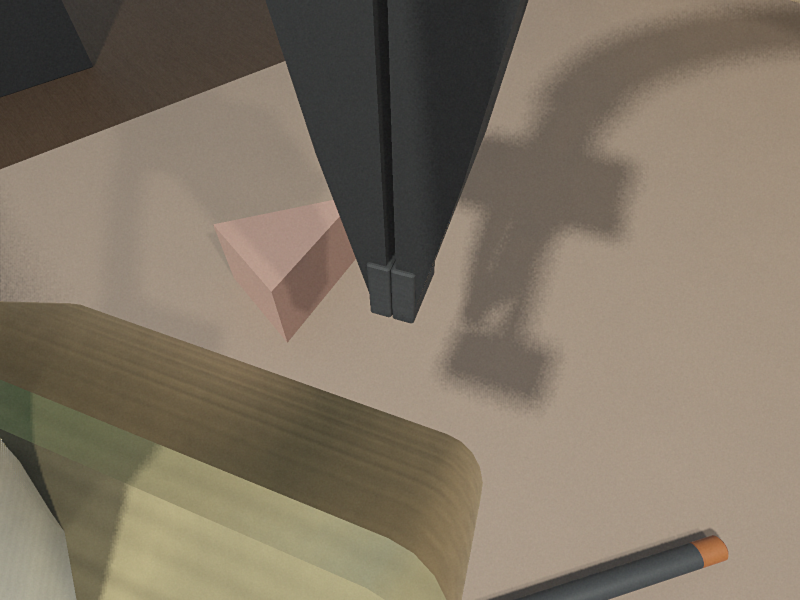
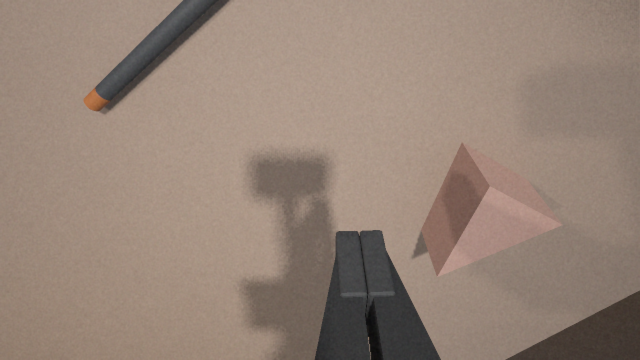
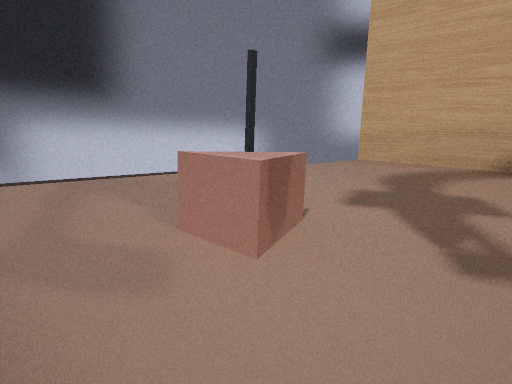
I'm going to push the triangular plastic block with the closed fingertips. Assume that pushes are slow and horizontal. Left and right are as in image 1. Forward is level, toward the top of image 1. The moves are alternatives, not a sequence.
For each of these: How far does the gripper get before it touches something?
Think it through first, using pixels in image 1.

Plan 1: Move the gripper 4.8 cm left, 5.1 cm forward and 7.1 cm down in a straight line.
Path of the gripper's tip: (403, 292) to (296, 305)
Height above the table: 10.8 cm to 3.7 cm
Nothing is in the way.
Answer: All the way

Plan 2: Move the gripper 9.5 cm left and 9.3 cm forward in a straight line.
Path of the gripper's tip: (403, 292) to (164, 112)
Height above the table: 10.8 cm to 10.8 cm
Nothing is in the way.
Answer: All the way
